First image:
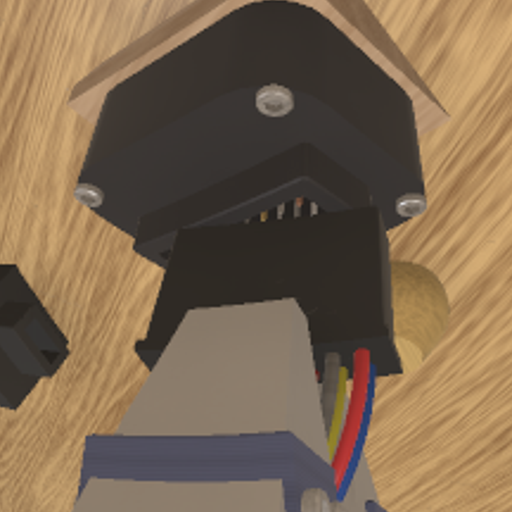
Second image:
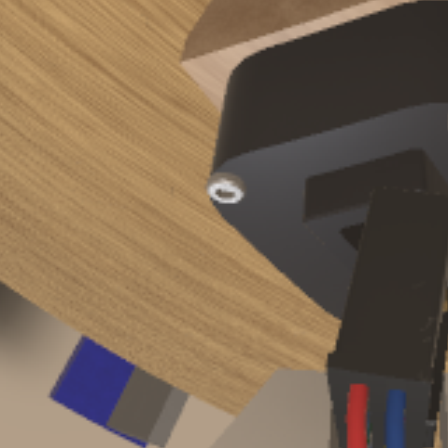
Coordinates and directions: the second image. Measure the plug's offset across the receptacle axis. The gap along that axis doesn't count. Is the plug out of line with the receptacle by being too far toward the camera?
Yes
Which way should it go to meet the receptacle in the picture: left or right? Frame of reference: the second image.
Right
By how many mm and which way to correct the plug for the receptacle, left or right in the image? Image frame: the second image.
2 mm right
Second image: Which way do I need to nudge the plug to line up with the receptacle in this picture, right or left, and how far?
Right, 2 mm
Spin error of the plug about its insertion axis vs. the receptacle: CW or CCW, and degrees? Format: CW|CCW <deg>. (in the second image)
CW 25
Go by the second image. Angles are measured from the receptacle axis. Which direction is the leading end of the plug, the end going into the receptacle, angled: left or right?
right
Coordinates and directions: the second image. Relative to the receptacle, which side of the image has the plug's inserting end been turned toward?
Right
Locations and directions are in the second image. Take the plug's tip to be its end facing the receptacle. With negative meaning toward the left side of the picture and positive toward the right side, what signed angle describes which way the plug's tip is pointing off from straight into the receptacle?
+11°
